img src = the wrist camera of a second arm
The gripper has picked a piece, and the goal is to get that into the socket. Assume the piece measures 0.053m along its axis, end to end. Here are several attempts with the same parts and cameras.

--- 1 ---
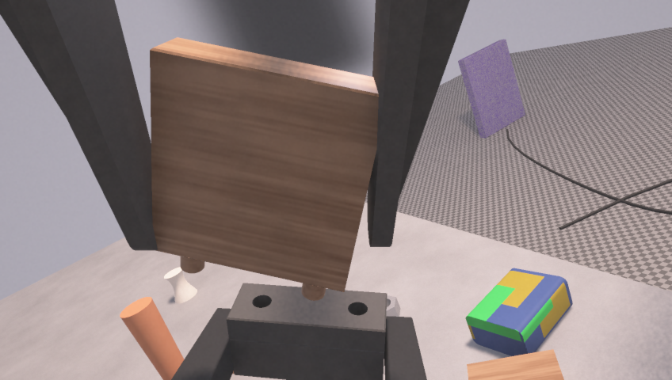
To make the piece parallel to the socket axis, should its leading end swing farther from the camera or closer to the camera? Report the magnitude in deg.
3° closer

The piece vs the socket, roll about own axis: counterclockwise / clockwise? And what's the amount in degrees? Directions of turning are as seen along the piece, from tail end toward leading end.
1° clockwise

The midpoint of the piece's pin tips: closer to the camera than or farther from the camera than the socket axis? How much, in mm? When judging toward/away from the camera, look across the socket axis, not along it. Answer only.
20.6 mm closer
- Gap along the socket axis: 26.6 mm

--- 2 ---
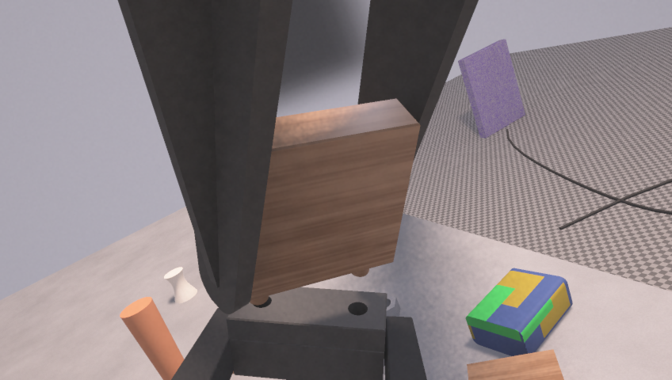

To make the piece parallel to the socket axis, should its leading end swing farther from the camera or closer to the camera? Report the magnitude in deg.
14° closer

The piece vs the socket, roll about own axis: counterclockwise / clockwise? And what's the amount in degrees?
28° counterclockwise

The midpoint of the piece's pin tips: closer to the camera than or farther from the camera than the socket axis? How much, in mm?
7.4 mm closer
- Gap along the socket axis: 13.9 mm

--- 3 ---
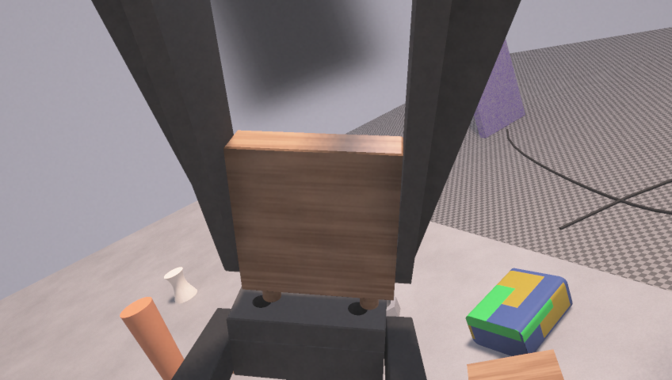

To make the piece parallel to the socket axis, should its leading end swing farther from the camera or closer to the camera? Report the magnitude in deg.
2° closer

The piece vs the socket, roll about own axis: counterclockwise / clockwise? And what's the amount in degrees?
0°

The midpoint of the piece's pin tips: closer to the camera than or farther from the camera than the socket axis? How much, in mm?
0.5 mm closer
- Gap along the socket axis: 1.7 mm

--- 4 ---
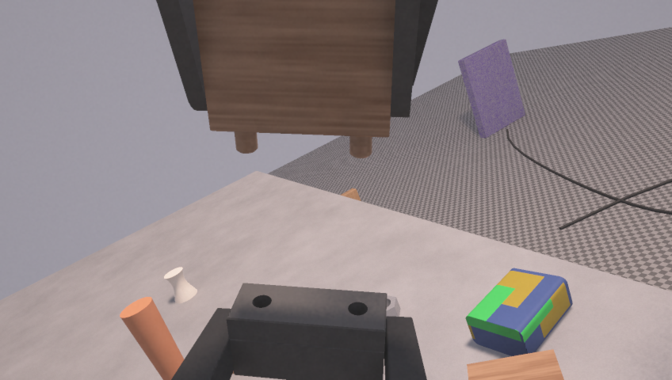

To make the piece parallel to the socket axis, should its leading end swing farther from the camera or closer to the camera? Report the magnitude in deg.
0°

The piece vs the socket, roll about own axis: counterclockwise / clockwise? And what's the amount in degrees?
0°

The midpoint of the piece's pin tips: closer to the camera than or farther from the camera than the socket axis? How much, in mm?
0.0 mm
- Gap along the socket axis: 50.5 mm

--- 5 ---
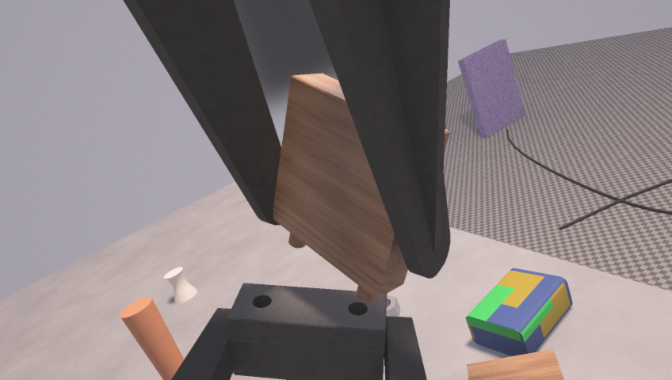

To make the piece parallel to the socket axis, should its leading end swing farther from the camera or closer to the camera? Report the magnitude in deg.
1° closer

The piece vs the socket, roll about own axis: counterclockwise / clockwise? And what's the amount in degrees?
39° clockwise

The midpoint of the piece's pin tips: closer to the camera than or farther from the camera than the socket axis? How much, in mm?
1.5 mm farther
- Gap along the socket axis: 12.0 mm

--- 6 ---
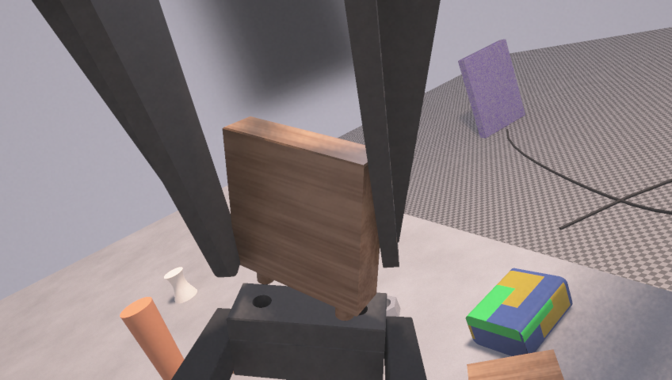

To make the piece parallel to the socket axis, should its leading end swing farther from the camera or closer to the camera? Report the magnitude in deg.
1° closer

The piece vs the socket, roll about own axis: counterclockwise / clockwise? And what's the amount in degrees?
25° clockwise

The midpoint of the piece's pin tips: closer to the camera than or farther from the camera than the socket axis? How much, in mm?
2.2 mm farther
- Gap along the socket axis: 1.4 mm

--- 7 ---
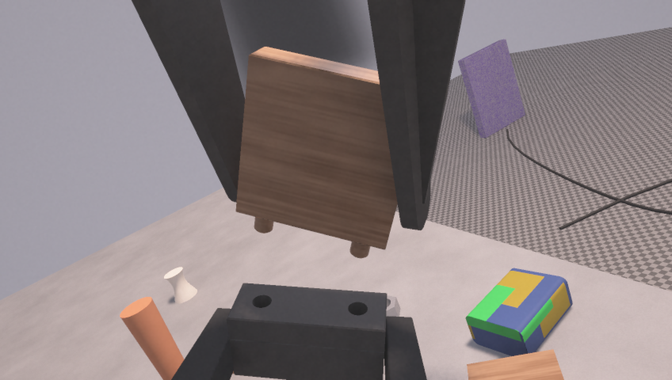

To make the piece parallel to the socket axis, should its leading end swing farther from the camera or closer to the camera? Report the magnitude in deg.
1° closer

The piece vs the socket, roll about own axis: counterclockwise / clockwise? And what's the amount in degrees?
5° clockwise

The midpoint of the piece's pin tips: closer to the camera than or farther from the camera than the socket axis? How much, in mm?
6.1 mm farther
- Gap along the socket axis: 19.1 mm

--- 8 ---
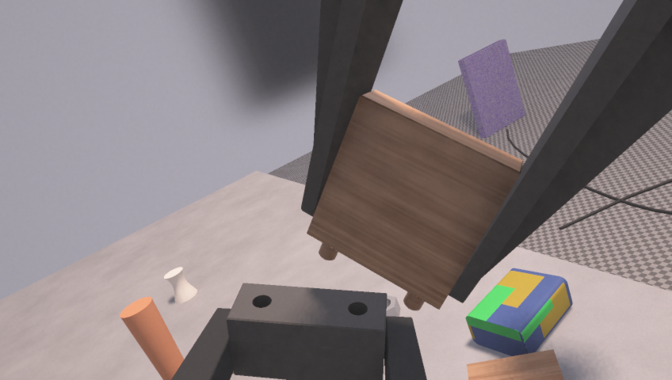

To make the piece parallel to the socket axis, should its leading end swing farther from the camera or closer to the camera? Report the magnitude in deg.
1° closer

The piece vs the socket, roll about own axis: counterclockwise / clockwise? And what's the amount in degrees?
18° clockwise

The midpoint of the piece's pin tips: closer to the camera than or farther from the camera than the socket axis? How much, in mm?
3.4 mm farther
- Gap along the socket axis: 6.7 mm
